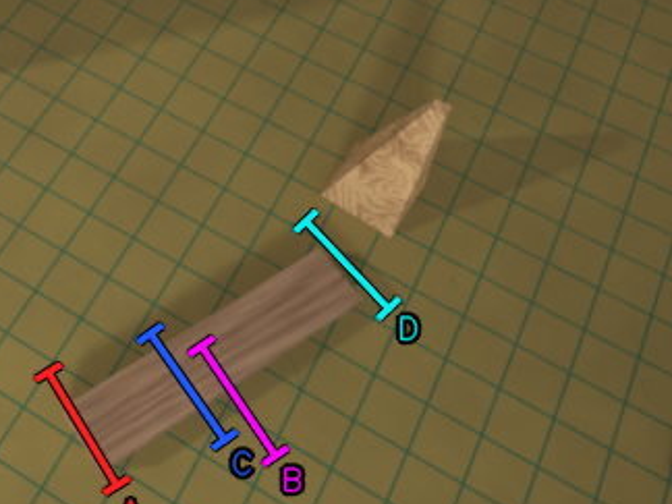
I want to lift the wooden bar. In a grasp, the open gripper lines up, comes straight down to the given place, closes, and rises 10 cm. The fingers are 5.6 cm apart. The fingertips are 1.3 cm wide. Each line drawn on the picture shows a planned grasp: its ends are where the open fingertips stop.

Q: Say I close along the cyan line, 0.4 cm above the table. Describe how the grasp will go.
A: The fingers miss it, and close on air.
